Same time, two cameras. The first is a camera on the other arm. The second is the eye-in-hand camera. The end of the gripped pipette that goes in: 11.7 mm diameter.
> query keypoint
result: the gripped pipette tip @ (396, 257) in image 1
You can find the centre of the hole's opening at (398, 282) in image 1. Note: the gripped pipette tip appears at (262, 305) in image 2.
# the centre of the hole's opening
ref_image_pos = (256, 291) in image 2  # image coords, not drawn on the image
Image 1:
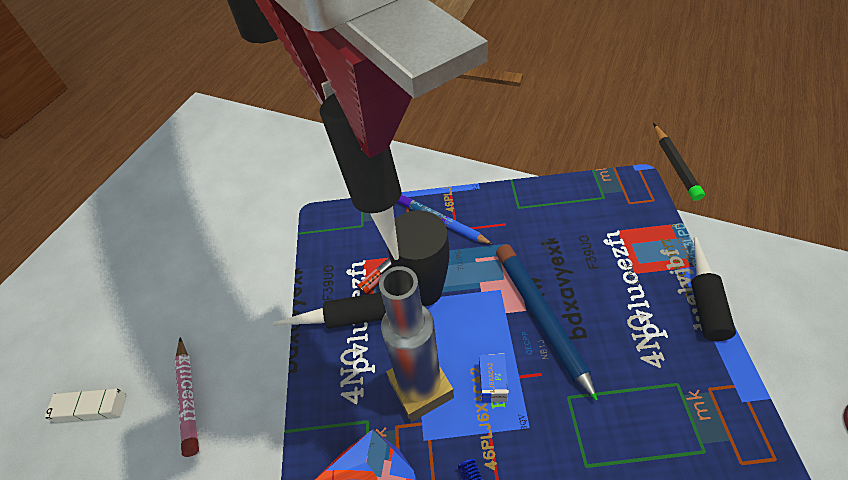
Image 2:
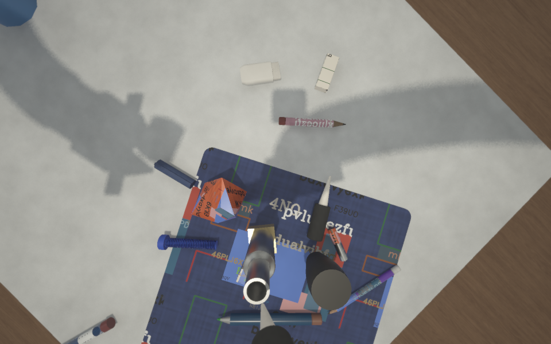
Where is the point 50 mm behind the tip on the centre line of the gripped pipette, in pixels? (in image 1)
(370, 175)
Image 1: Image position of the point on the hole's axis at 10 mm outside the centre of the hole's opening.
(396, 271)
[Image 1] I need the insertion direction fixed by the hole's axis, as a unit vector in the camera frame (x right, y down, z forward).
[0.06, 0.60, 0.80]
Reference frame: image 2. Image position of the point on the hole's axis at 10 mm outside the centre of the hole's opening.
(255, 298)
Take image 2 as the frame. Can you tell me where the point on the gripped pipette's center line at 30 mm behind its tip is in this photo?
(269, 334)
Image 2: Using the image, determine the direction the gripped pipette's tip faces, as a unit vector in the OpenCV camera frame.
[-0.17, 0.06, 0.98]
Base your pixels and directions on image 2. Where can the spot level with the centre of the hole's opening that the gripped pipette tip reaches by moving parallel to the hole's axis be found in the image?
(263, 294)
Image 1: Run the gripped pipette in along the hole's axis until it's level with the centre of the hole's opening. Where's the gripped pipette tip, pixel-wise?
(399, 273)
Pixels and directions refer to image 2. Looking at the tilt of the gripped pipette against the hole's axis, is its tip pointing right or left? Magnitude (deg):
Left, 8 degrees
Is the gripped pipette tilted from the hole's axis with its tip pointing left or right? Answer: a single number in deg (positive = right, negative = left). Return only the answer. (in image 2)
-8
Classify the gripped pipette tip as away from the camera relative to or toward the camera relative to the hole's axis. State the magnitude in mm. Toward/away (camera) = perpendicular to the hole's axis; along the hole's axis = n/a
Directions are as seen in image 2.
Away, 2.1 mm
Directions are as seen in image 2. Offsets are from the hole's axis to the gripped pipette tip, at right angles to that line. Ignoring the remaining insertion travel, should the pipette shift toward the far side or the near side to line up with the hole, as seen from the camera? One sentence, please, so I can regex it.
It should shift toward the near side.
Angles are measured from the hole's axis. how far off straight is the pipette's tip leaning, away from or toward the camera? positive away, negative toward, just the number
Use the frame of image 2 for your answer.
+3°
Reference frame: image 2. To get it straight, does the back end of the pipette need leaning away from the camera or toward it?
Away from the camera
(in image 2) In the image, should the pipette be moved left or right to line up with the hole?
Left
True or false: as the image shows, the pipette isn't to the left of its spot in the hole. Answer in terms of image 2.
True
